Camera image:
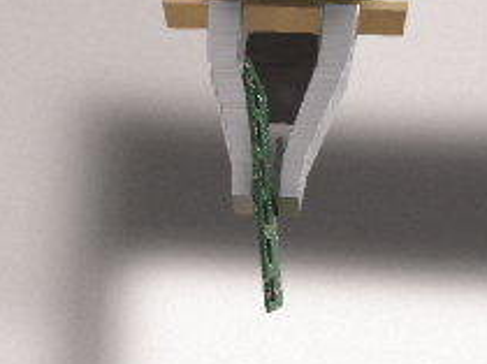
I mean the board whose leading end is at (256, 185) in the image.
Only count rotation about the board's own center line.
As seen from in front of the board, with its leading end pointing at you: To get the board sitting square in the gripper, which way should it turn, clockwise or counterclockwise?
Clockwise

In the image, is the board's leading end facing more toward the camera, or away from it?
Toward

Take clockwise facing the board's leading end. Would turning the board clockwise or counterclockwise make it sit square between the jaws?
Clockwise
